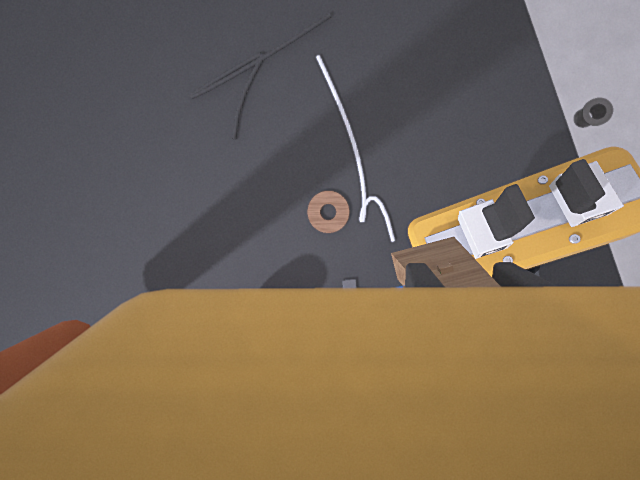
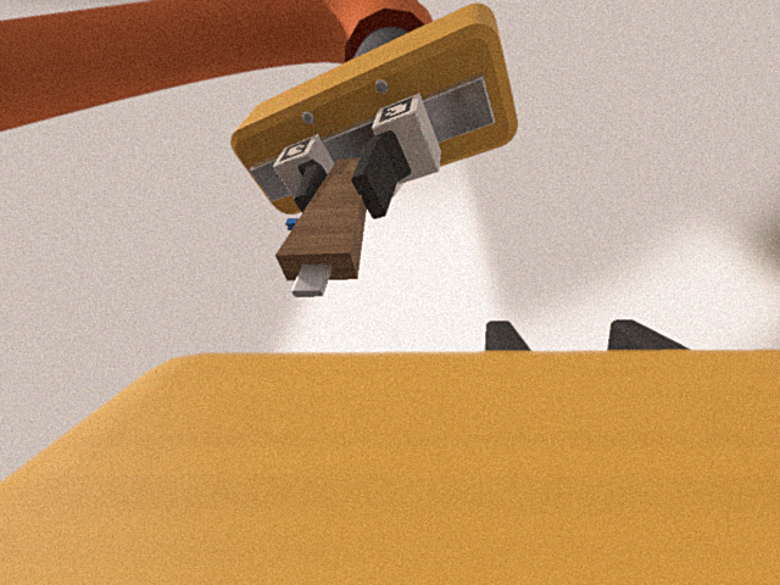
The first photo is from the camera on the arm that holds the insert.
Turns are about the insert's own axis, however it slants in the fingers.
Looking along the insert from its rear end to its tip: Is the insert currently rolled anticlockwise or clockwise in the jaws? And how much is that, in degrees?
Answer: anticlockwise, 15°
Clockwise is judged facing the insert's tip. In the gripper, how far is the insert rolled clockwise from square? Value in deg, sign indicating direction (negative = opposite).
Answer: 15
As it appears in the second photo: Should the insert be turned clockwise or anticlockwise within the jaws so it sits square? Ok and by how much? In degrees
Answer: anticlockwise, 15°
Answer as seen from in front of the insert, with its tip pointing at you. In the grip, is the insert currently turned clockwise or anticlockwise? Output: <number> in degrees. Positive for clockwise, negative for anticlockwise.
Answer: 15
